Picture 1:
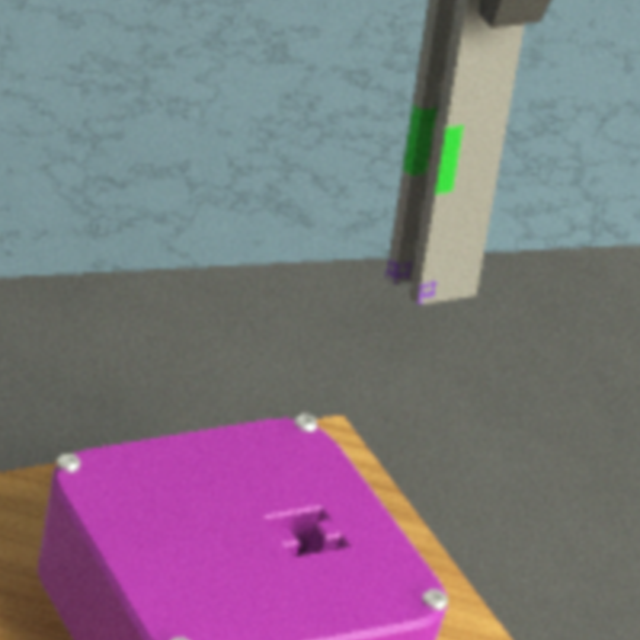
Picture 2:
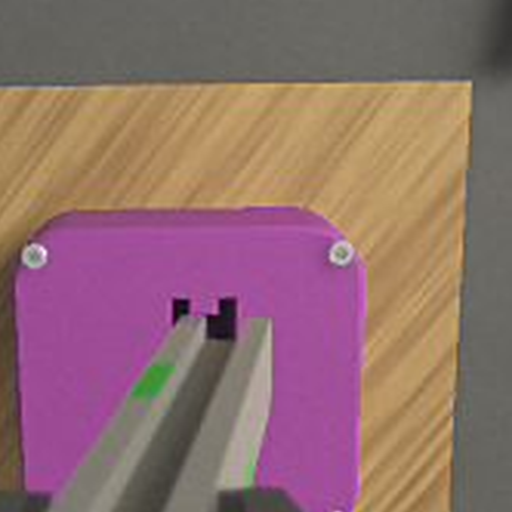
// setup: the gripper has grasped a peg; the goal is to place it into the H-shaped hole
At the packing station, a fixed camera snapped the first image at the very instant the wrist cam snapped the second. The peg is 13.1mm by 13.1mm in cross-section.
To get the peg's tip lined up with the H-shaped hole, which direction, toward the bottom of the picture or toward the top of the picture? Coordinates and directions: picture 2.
Down

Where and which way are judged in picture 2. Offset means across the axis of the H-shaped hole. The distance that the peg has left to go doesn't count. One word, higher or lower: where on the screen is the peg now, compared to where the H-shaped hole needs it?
higher

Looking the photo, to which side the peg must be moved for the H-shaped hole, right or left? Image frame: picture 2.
Left

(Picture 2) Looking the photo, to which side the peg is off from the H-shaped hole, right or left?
Right

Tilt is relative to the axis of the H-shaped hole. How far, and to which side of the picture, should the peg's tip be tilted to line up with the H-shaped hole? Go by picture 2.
10° to the left
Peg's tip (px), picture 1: (430, 286)
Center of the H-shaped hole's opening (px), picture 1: (307, 531)
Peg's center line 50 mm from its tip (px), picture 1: (470, 46)
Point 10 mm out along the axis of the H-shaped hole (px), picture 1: (316, 496)
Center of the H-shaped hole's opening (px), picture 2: (202, 331)
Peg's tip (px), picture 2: (225, 360)
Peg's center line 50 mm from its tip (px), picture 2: (163, 503)
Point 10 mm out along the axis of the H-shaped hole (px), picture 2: (204, 344)
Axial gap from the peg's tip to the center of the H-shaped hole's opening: 64 mm
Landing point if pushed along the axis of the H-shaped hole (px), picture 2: (209, 272)
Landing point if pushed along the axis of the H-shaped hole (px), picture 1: (361, 526)
